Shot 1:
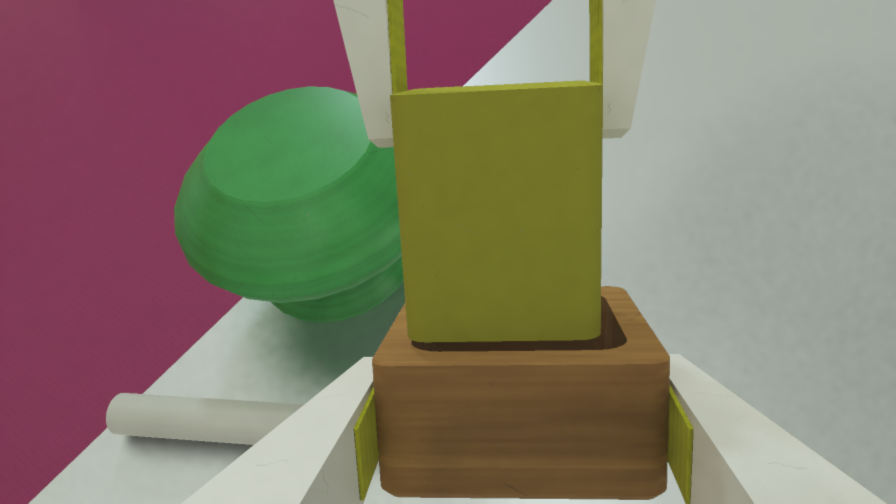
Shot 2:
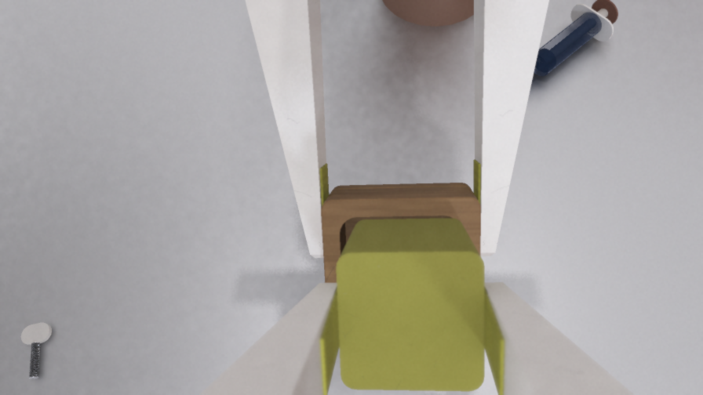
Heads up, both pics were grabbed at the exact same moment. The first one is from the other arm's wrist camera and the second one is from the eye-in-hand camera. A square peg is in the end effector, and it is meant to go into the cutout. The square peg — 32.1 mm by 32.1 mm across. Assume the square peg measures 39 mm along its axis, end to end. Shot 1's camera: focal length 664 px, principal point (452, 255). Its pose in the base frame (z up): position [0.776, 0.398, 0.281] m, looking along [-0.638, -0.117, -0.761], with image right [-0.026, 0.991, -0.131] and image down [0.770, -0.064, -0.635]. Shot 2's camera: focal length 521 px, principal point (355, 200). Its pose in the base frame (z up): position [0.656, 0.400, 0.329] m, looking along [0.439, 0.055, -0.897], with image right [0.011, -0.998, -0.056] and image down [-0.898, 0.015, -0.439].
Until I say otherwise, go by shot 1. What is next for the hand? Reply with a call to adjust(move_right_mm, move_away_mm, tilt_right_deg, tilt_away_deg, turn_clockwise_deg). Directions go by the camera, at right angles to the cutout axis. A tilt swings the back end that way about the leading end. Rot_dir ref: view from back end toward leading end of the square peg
adjust(2.4, 1.8, 0, 4, 0)

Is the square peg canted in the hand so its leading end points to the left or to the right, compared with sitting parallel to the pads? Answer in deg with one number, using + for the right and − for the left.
0

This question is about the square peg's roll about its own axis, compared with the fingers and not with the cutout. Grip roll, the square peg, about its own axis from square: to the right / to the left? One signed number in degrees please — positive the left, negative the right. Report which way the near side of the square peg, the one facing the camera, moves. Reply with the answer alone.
0
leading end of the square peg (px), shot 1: (503, 306)
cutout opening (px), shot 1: (516, 318)
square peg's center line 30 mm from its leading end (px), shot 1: (498, 143)
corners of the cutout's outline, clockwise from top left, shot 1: (432, 295), (602, 292), (632, 349), (406, 352)
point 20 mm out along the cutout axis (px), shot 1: (514, 212)
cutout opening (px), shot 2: (401, 274)
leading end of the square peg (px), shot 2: (409, 272)
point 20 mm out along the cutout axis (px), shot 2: (400, 301)
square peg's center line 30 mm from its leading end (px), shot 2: (410, 307)
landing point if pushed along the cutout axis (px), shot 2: (409, 268)
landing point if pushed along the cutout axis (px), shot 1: (504, 321)

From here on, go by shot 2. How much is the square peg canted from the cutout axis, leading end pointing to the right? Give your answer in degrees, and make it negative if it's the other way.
0
